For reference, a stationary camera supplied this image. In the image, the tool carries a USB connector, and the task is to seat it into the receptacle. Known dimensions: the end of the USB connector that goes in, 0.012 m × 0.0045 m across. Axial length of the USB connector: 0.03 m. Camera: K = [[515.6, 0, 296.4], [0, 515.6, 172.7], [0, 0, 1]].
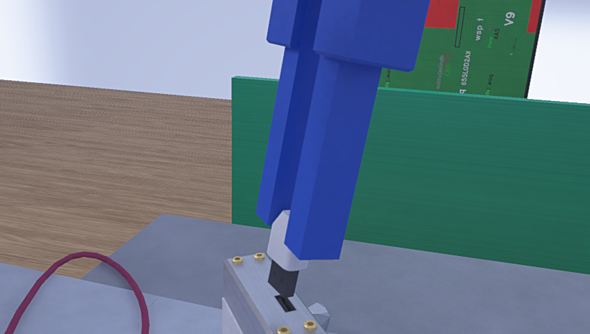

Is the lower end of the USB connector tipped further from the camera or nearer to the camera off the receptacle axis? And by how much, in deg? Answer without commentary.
Nearer, 3°
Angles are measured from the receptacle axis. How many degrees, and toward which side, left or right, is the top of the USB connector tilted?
9 degrees, right
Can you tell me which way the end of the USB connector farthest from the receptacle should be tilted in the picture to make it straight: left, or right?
Left
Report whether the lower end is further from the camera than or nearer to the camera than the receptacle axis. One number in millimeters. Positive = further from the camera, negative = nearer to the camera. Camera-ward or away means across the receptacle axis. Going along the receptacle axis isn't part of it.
-7.3
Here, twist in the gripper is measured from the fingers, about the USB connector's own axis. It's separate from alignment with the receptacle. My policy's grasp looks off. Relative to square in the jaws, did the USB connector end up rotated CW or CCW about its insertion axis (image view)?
CCW
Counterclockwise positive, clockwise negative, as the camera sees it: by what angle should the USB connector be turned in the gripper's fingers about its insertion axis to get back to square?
-10°
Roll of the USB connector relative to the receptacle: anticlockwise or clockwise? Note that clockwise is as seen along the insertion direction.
Anticlockwise
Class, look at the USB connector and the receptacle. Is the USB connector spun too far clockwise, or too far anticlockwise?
anticlockwise
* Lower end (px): [280, 289]
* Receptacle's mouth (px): [285, 303]
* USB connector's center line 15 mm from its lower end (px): [287, 253]
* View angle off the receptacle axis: 57°
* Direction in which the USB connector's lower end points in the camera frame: [-0.20, 0.94, 0.27]
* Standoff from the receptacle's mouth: 10.5 mm
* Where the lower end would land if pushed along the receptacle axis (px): [279, 313]
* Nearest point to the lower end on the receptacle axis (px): [286, 279]
